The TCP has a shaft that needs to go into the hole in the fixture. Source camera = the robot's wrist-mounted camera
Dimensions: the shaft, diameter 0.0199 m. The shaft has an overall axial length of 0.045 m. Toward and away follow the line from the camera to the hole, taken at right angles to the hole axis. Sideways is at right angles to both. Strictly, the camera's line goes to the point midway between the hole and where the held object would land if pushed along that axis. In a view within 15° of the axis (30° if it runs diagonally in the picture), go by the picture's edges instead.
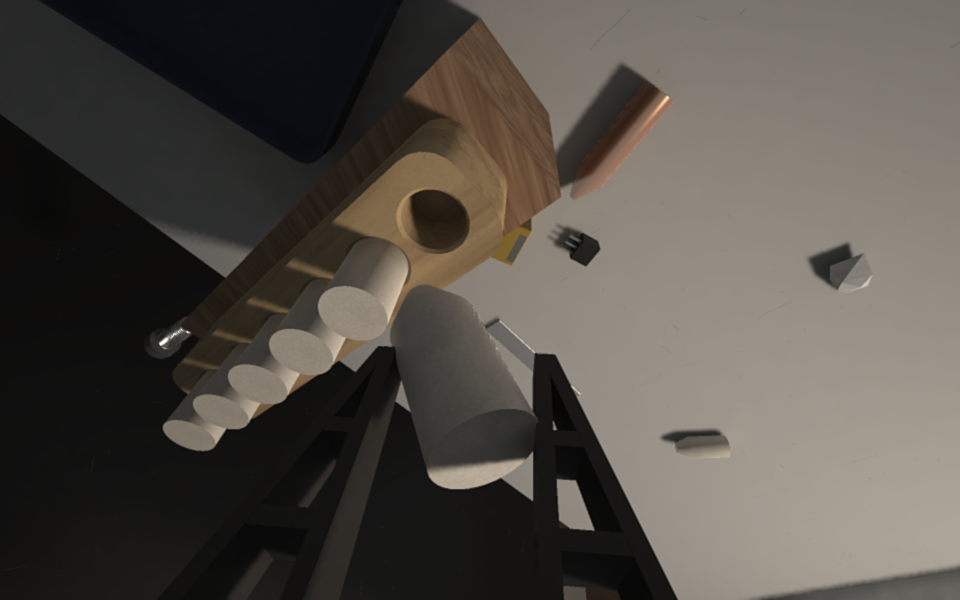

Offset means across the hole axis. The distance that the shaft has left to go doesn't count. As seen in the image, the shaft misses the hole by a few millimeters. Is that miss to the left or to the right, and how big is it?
To the right, 4 mm
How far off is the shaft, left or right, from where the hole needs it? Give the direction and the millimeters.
4 mm right
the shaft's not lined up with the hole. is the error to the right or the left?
to the right
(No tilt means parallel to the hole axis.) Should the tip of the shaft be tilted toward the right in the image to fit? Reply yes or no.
yes
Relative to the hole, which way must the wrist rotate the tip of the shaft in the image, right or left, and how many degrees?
Right, 22.9 degrees
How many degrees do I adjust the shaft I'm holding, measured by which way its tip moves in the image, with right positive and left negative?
22.9°
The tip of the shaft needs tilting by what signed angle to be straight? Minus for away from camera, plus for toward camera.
+10.0°
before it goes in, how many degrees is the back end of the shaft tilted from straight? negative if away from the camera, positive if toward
+10.0°
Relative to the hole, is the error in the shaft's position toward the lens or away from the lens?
Away from the lens
